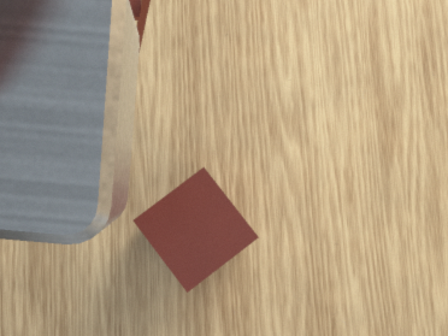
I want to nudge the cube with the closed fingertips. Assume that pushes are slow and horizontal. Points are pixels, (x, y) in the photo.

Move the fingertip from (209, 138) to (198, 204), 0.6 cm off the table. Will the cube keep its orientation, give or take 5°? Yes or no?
Yes
